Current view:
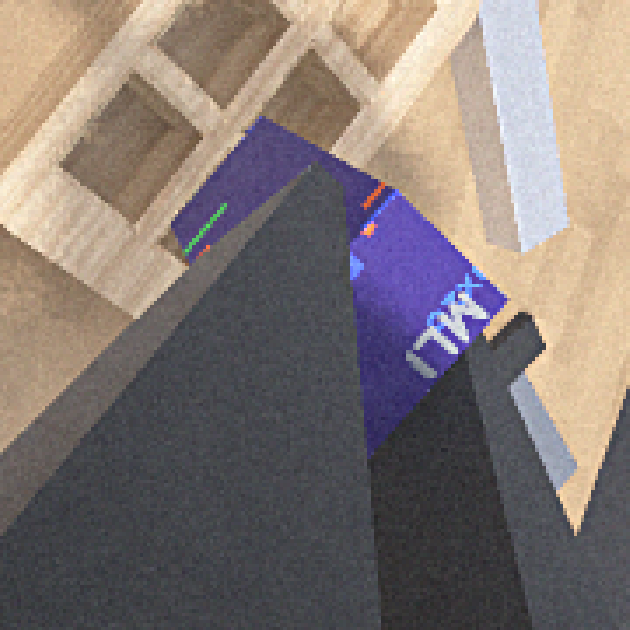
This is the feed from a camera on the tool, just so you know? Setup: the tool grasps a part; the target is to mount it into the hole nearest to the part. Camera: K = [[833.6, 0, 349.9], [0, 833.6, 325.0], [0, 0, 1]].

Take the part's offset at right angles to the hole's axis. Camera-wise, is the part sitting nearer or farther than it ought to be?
farther
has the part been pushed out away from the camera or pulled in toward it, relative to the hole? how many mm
pushed out away from the camera, 2.7 mm
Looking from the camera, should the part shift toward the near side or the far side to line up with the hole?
Near side
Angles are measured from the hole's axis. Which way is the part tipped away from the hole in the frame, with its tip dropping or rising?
rising
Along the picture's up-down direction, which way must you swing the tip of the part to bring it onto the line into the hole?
Downward
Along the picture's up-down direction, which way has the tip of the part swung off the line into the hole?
Upward
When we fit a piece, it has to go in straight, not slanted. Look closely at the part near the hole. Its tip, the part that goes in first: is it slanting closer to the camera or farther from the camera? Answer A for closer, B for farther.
B
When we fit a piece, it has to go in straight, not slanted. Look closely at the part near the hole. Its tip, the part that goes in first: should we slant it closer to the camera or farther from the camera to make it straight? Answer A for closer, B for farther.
A
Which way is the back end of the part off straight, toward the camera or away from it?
Toward the camera, by 13°.
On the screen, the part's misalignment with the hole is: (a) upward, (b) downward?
(b) downward
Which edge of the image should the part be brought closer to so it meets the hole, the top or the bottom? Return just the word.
top
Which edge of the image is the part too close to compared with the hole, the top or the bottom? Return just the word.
bottom
